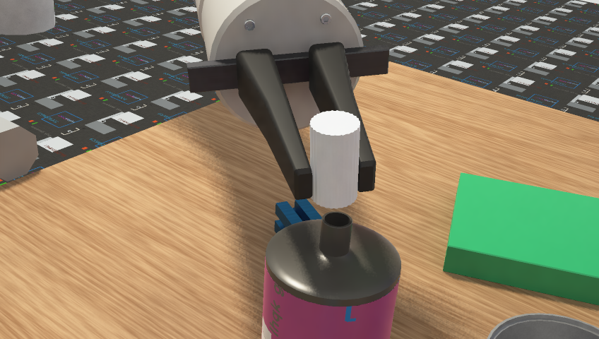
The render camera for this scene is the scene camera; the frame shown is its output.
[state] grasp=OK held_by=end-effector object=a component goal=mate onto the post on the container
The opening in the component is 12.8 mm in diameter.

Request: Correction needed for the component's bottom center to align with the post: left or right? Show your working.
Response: Bottom at (333, 194), post at (337, 219)
Gap along the axis ≈ 11.1 mm
Pushed straight on, it lands at (331, 221)
Its miss has a component of 5.9 px left
Scale that way ≈ 2.78 px/mm
Offset = 5.9 / 2.78 = 2.1 mm
=> right
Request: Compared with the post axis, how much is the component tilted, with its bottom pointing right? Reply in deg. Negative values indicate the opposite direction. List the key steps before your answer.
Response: Bottom at (333, 194)
20 mm back along its center line: (334, 146)
If it were straight, that would be at (339, 143)
The difference has a component of 4.0 px left
At about 2.98 px/mm, that's 4.0 / 2.98 = 1.3 mm
Its back end leans asin(1.3 / 20) = 4° that way, so its bottom points right
=> 4
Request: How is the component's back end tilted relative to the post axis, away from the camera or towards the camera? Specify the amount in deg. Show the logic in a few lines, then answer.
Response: If it were straight, the component would be seen about 60° from end-on
It's seen about 54° from end-on
Its back end leans 60 - 54 = 6° towards the camera, so its bottom points away from the camera
=> 6° towards
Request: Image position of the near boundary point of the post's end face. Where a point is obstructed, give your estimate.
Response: (336, 227)
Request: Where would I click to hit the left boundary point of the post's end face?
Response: (321, 217)
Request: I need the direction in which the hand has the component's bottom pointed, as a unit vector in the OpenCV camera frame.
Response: [0.02, 0.83, 0.56]
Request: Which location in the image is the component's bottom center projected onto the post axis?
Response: (340, 192)
